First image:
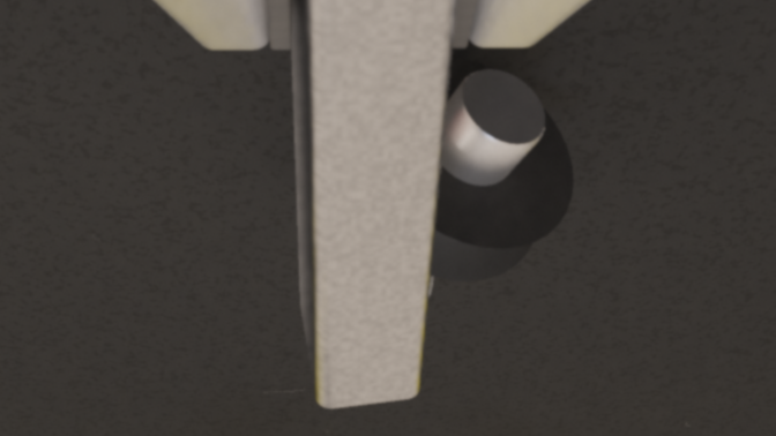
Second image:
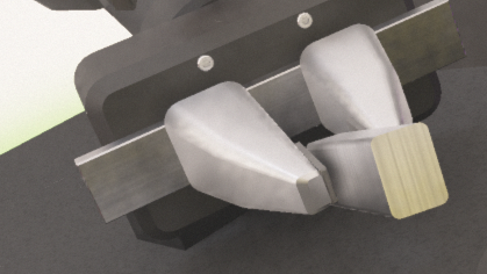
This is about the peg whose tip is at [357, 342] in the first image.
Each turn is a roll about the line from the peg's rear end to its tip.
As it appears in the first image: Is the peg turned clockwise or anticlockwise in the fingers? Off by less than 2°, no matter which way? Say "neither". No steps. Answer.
anticlockwise
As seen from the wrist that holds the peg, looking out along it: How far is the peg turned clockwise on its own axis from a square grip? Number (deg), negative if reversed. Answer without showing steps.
-8
